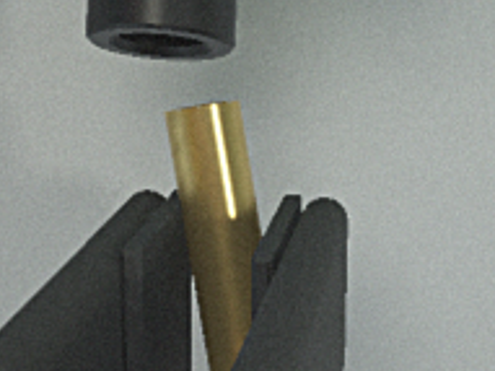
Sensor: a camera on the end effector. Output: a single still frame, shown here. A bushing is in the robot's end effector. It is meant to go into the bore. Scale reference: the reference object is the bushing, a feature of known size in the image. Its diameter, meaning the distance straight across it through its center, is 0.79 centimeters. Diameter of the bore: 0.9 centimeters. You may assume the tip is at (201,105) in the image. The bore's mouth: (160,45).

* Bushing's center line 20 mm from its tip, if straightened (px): (191,300)

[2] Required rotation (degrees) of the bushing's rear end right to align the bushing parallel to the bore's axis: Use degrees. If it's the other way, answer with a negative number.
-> -13
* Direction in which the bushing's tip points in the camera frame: [-0.14, -0.97, -0.19]
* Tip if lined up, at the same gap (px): (157,103)
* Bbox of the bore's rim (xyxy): [116, 34, 204, 55]

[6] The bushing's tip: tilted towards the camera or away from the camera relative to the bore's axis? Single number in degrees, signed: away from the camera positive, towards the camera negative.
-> -12

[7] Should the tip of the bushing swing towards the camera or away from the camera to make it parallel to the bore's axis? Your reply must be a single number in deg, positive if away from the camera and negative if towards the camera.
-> +12
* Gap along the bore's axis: 6.0 mm
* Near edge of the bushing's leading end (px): (204,106)
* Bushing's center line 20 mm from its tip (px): (234,295)

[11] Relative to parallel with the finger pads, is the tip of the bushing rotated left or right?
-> Left
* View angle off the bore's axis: 78 degrees
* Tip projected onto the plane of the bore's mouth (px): (204,47)
